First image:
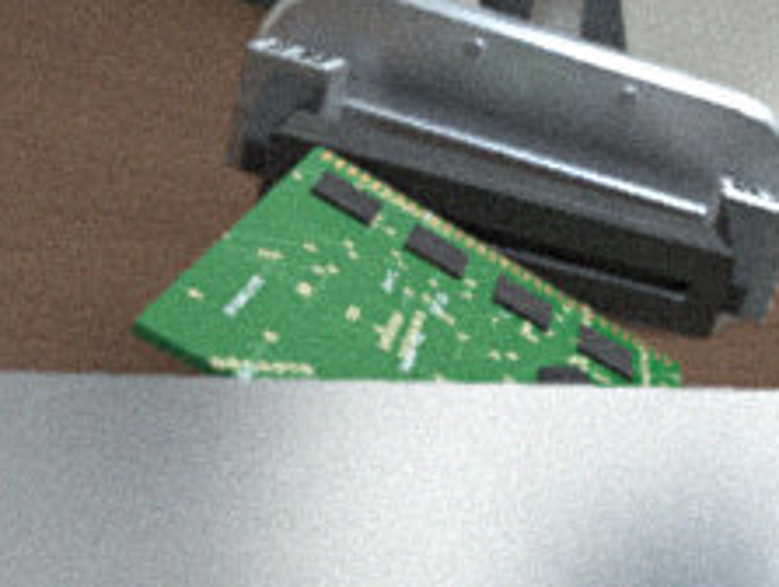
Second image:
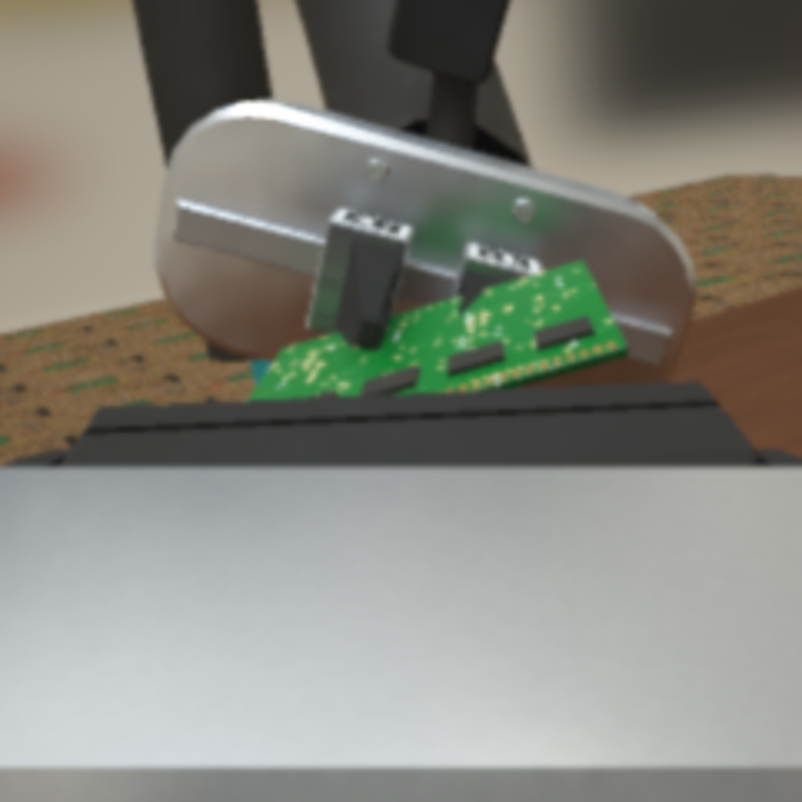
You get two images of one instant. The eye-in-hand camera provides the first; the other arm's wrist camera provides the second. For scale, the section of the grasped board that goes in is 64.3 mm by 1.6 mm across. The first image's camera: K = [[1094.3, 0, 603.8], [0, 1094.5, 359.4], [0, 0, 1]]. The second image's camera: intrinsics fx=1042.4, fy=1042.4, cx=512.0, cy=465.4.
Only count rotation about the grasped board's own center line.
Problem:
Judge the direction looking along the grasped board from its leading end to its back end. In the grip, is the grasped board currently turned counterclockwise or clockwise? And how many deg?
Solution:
Counterclockwise, 31.5°
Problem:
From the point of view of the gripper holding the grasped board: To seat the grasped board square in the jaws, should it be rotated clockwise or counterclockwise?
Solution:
Counterclockwise
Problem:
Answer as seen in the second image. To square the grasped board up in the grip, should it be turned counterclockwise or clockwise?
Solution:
Clockwise
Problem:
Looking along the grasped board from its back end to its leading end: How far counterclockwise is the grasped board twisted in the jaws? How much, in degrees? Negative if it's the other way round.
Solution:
-31.5
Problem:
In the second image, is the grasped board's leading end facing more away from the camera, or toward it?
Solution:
Toward
